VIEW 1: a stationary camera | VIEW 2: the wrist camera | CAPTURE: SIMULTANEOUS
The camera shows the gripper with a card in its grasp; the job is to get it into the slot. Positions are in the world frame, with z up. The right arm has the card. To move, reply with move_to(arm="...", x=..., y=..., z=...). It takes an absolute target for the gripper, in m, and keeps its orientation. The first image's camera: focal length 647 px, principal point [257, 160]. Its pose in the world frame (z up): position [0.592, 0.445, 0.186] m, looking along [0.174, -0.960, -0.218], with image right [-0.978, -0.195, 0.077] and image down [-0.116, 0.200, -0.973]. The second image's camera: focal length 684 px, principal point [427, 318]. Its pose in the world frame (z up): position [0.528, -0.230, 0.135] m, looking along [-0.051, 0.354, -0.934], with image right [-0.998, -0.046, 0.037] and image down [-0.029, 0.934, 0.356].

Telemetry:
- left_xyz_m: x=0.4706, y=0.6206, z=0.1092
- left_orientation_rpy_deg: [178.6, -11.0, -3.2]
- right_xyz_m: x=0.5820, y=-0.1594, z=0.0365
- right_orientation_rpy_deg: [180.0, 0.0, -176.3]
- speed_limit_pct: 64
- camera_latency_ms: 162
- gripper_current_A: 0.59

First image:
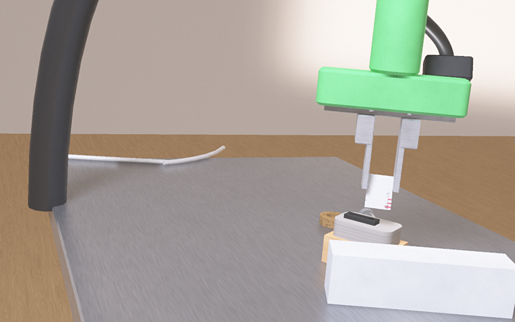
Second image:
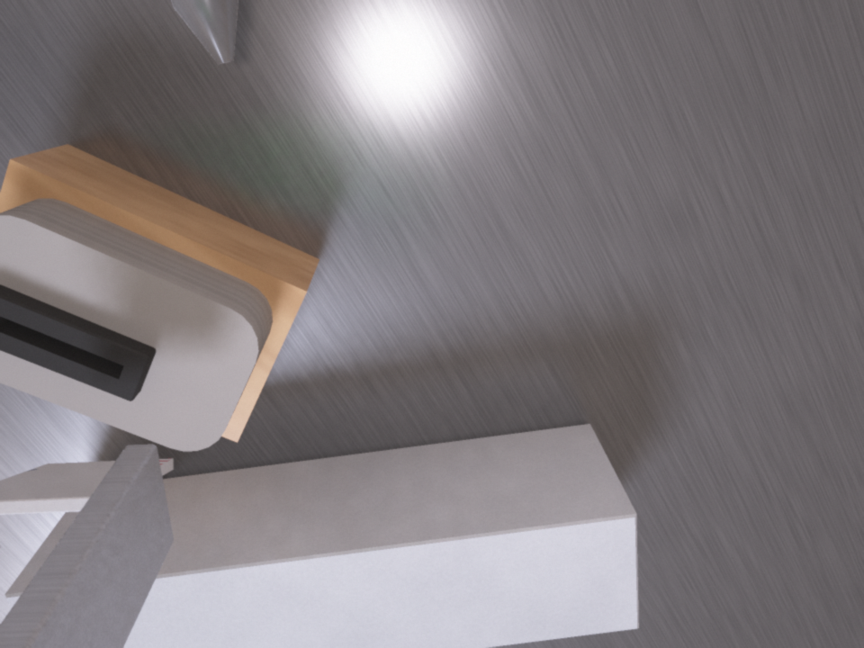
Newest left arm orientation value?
[178.6, -11.0, -3.2]
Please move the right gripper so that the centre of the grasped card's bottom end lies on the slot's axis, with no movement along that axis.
move_to(arm="right", x=0.5957, y=-0.1775, z=0.0365)
